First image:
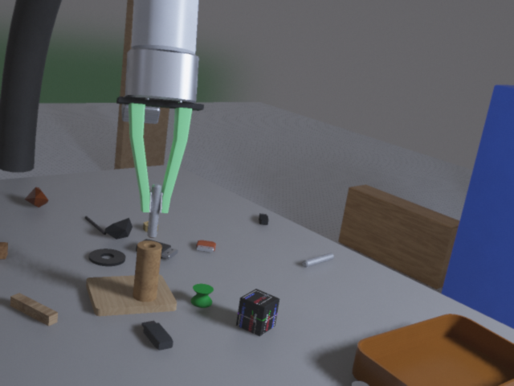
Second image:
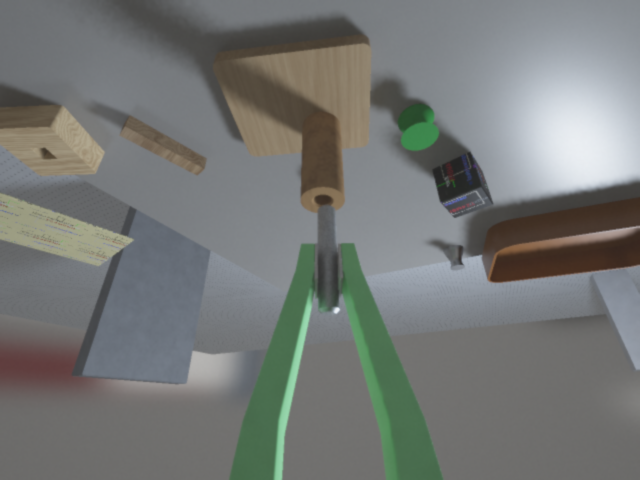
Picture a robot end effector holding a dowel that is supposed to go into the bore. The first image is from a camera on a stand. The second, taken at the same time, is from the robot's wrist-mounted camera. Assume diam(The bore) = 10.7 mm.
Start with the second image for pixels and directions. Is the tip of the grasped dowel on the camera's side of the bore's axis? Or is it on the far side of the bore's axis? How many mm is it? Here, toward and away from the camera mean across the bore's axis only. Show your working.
The second image: tip at (326, 208), bore at (322, 201)
The first image: tip at (151, 236), bore at (149, 245)
Let g be the gap along the axis, d the offset away from the second image's camera, and s the offset to the right in the second image
s ≈ 2.1 mm
In the second image it looks 3.9 mm out along the axis: 0.81 g + 0.59 d = 3.9
In the first image it looks 9.3 mm out along the axis: 0.92 g - 0.39 d + 0.07 s = 9.3
Solving: g = 8.1 mm, d = -4.5 mm
Answer: 4.5 mm to the camera's side
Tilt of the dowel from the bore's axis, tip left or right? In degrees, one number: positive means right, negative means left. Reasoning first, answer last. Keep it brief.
Tip at (326, 208)
50 mm back along its center line: (328, 293)
If it were straight, that would be at (328, 293)
The difference has a component of 0.0 px right
At about 2.06 px/mm, that's 0.0 / 2.06 = 0.0 mm
Its rear end leans asin(0.0 / 50) = 0° that way
Answer: 0
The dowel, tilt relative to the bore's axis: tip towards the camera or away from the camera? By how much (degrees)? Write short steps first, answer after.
Tip at (326, 208)
50 mm back along its center line: (328, 293)
If it were straight, that would be at (328, 293)
The difference has a component of 0.0 px towards the camera
At about 0.68 px/mm, that's 0.0 / 0.68 = 0.0 mm
Its rear end leans asin(0.0 / 50) = 0° that way
Answer: 0 degrees
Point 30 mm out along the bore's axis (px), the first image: (152, 219)
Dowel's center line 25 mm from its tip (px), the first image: (153, 215)
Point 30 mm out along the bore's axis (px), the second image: (323, 246)
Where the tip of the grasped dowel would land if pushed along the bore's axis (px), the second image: (326, 196)
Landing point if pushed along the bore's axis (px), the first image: (151, 243)
